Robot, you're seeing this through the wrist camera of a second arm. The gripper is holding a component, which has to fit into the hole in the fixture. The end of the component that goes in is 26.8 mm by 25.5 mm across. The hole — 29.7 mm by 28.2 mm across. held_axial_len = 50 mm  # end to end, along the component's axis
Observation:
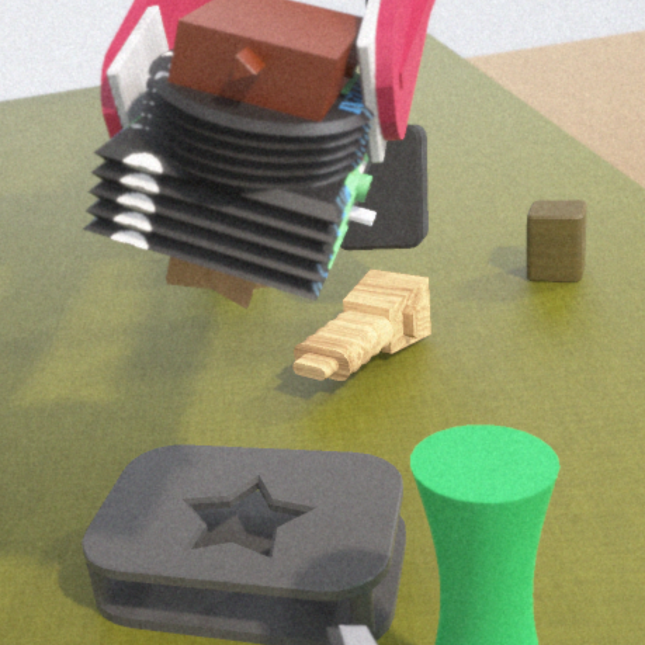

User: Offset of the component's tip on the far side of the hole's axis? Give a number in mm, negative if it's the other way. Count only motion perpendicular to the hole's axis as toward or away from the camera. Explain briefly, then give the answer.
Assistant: Tip at (221, 274), hole at (242, 516)
Gap along the axis ≈ 66.0 mm
Pushed straight in, it lands at (259, 543)
Its miss has a component of 29.1 px towards the camera
Scale that way ≈ 2.64 px/mm
Offset = 29.1 / 2.64 = 11.0 mm
Final answer: -11.0
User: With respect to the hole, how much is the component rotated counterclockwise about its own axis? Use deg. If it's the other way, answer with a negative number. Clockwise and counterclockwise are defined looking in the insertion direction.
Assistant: 0
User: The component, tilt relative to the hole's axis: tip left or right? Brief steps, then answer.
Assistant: Tip at (221, 274)
30 mm back along its center line: (255, 129)
If it were straight, that would be at (200, 124)
The difference has a component of 53.3 px right
At about 5.51 px/mm, that's 53.3 / 5.51 = 9.7 mm
Its back end leans asin(9.7 / 30) = 19° that way, so its tip points left
Final answer: left
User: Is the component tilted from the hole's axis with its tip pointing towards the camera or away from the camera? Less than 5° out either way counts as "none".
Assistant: away
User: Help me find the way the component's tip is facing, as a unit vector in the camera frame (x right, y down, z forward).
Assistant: [-0.16, 0.84, 0.52]
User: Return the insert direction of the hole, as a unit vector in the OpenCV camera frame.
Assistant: [0.17, 0.90, 0.41]
